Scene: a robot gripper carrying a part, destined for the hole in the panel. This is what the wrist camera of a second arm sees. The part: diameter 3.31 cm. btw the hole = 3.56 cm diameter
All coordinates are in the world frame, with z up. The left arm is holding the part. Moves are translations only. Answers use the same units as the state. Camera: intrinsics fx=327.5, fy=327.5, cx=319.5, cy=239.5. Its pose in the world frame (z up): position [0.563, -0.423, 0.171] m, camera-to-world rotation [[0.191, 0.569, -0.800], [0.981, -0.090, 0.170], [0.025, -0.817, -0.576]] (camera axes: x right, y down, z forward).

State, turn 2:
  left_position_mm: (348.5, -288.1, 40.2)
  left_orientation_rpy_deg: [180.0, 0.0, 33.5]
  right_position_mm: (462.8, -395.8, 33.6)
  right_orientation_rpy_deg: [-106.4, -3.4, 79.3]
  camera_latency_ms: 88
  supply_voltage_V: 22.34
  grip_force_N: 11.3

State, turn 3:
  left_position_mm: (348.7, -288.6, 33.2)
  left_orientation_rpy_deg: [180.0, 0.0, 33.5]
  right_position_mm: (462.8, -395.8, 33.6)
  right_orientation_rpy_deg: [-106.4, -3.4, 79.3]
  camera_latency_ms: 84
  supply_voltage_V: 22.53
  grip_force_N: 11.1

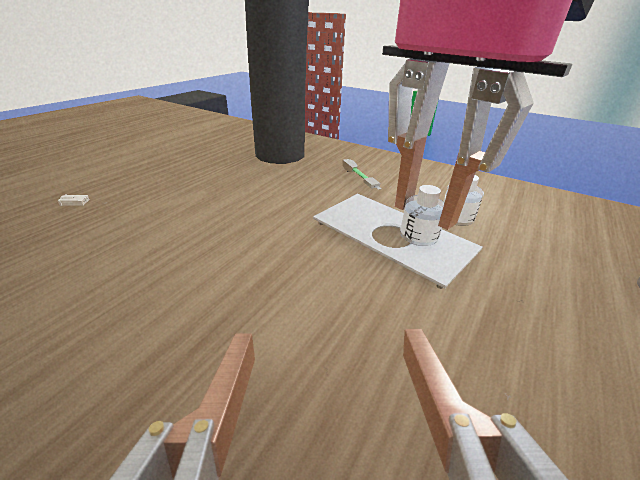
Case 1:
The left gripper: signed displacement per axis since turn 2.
(0.2, -0.5, -7.0)
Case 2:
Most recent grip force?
11.1 N
